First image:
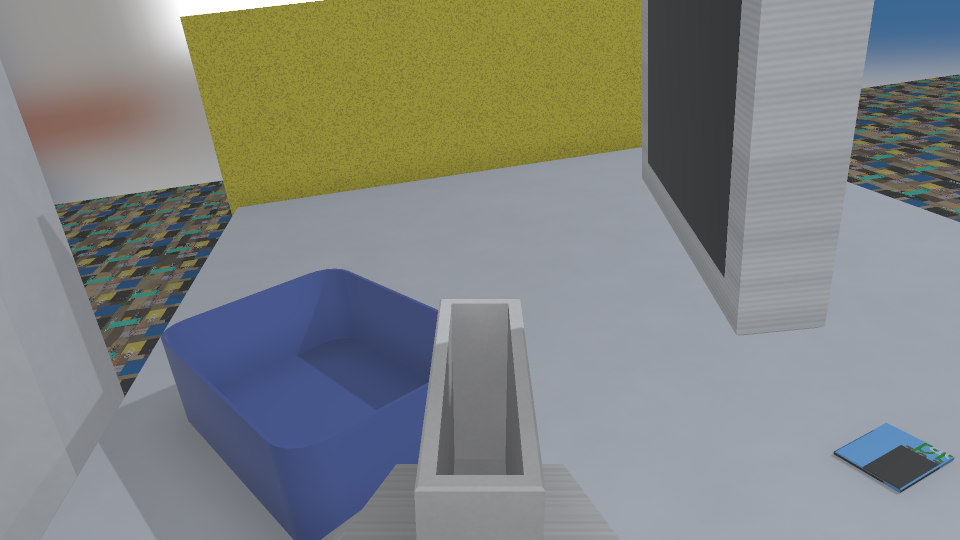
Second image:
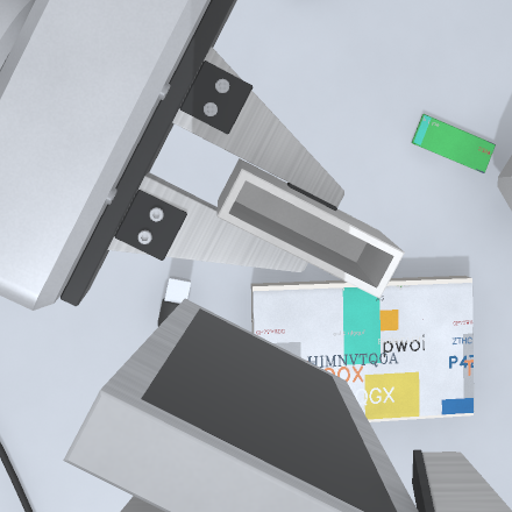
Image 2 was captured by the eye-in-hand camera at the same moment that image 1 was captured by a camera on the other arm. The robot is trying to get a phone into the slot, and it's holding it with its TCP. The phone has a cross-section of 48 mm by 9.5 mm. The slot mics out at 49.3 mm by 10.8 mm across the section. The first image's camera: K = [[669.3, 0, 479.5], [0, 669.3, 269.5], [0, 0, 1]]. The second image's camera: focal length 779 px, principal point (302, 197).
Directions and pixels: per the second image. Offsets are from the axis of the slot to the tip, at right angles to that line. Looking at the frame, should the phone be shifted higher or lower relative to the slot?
Higher
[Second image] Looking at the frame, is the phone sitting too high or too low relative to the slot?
Too low
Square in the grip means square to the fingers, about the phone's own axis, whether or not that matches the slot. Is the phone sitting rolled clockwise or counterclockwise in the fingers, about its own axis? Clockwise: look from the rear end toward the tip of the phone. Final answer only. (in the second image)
clockwise
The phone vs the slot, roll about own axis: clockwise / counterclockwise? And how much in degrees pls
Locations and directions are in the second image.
0°
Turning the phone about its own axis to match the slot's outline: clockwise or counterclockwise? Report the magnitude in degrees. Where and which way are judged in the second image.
0°
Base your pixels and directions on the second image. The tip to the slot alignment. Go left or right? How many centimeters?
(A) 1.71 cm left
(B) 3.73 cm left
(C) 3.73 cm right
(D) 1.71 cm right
D
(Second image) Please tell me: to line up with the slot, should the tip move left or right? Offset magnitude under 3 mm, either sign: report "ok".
right
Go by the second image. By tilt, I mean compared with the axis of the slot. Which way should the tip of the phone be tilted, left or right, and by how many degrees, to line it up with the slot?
Left, 2 degrees
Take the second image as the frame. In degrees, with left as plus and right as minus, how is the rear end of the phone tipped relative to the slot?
+2°
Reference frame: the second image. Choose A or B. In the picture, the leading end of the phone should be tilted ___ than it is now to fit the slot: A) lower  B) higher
B
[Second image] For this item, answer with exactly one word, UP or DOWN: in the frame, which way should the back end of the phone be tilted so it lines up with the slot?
DOWN
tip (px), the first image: (712, 238)
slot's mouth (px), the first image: (480, 370)
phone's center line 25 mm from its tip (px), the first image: (721, 56)
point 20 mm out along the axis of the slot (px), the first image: (480, 251)
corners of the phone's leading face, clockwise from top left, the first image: (645, 181), (695, 175), (817, 327), (739, 335)
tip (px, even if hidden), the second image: (257, 355)
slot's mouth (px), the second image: (312, 235)
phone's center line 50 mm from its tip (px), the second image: (257, 398)
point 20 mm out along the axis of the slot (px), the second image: (320, 248)
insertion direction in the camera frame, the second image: [-0.10, -0.13, 0.99]
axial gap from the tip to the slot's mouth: 2.27 cm
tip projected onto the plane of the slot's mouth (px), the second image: (254, 330)
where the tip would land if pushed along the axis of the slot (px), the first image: (693, 377)
